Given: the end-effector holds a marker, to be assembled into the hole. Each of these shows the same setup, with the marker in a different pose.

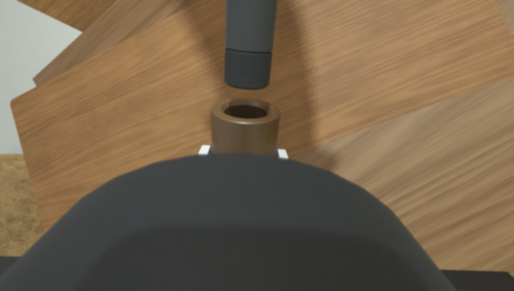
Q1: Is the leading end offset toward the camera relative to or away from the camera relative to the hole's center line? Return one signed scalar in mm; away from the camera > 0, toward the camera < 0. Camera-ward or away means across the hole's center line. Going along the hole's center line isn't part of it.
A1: -2
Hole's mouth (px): [246, 109]
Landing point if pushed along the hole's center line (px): [245, 110]

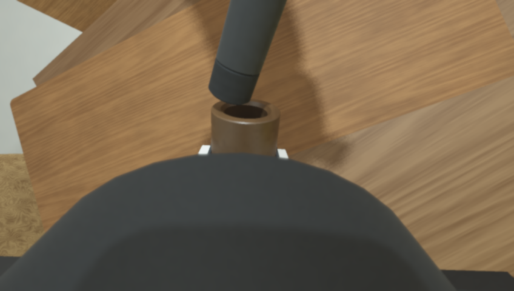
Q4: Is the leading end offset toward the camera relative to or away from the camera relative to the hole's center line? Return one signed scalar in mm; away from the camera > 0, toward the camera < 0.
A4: 0
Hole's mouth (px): [246, 109]
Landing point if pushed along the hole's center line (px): [228, 108]
